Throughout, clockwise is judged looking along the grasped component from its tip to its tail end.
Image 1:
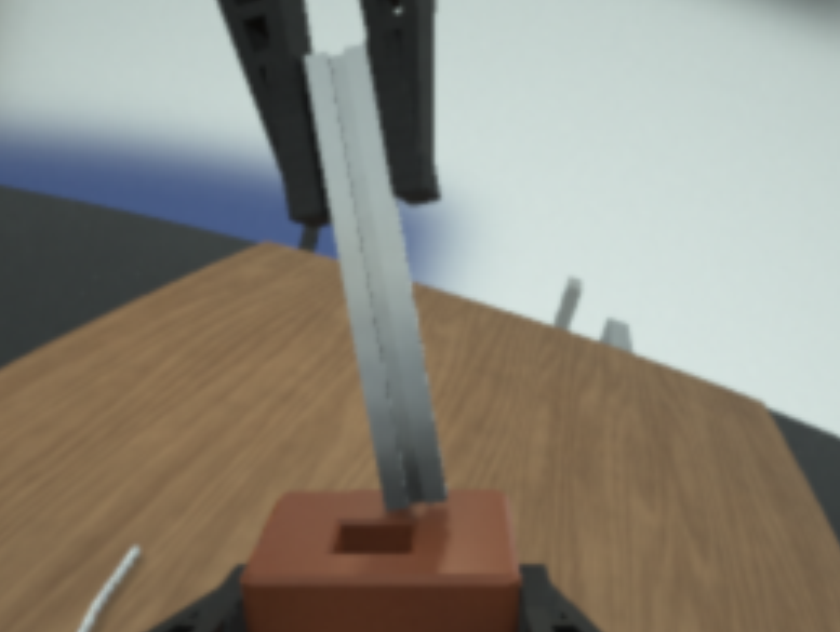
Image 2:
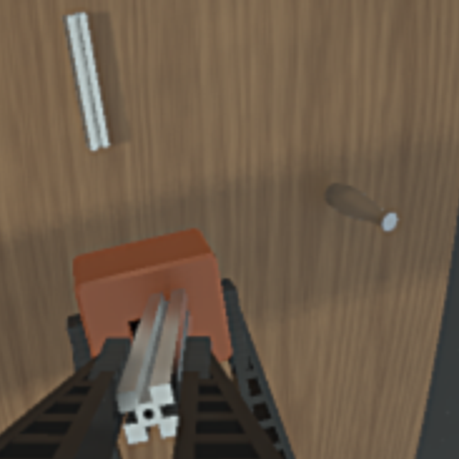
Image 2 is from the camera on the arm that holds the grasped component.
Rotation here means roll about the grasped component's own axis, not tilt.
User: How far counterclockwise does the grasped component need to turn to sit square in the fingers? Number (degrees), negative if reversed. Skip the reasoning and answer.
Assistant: 11
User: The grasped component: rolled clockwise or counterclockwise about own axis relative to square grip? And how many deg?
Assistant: Clockwise, 11°
